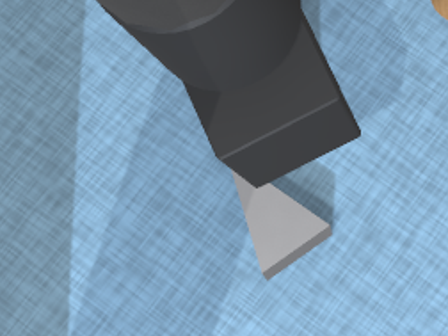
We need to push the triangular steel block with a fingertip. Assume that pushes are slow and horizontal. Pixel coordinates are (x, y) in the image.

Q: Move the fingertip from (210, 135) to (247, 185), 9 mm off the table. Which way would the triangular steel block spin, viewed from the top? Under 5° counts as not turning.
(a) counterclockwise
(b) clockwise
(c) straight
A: c
